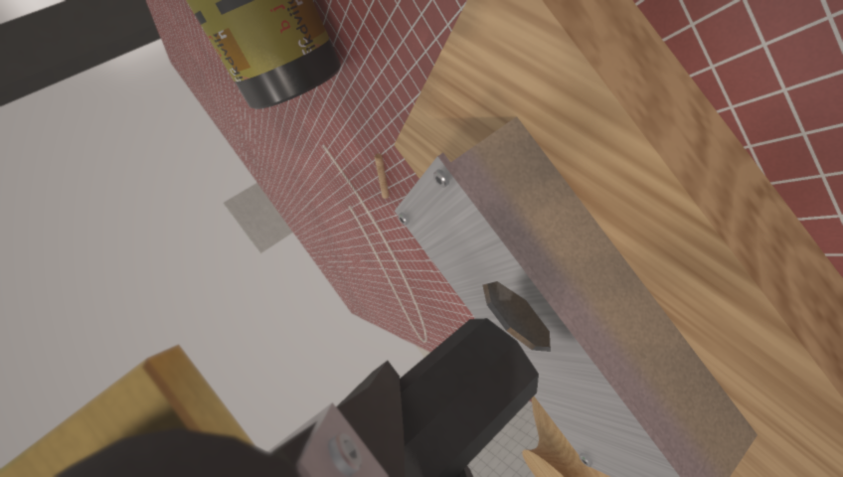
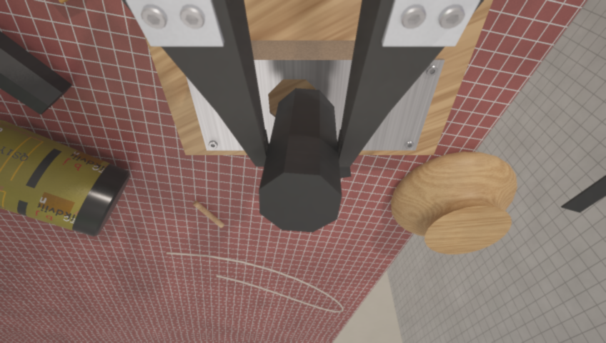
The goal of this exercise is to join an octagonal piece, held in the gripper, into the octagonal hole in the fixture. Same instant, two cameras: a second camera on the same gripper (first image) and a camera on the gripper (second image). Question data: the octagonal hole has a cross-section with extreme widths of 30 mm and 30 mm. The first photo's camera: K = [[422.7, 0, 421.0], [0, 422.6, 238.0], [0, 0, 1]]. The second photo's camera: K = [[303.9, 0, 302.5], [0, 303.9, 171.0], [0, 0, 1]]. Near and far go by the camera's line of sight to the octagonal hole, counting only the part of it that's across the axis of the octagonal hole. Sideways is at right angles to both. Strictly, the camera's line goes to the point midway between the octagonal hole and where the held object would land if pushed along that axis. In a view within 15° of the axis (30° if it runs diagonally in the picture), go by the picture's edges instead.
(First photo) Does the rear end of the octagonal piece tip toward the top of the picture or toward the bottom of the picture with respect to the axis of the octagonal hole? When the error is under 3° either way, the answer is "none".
none
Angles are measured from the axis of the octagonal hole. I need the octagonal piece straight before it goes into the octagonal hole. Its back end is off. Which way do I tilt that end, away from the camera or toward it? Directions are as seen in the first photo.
Away from the camera.
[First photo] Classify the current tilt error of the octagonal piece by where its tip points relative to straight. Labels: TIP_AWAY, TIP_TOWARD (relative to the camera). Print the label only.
TIP_AWAY
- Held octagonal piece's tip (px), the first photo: [502, 354]
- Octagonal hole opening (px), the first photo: [515, 317]
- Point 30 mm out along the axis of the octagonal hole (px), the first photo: [453, 374]
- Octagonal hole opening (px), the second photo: [294, 103]
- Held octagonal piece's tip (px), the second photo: [305, 114]
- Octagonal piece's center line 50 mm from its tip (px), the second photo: [301, 172]
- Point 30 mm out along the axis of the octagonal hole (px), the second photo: [293, 134]
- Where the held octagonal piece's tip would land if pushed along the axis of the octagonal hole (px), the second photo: [305, 102]
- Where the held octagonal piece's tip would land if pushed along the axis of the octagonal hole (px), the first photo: [526, 331]
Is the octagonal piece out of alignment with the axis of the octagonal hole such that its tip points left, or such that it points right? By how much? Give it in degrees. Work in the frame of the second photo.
Right, 2.4°
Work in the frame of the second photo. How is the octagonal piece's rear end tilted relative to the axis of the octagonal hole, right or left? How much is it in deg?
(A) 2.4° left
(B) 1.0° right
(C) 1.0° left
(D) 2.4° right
A
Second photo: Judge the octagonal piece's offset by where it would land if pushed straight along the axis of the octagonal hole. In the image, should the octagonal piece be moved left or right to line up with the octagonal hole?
Left
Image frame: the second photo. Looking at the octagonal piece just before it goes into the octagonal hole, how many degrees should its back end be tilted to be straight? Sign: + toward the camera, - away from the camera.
-4.3°
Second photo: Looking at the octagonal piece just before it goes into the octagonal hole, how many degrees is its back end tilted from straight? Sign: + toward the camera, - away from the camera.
+4.3°
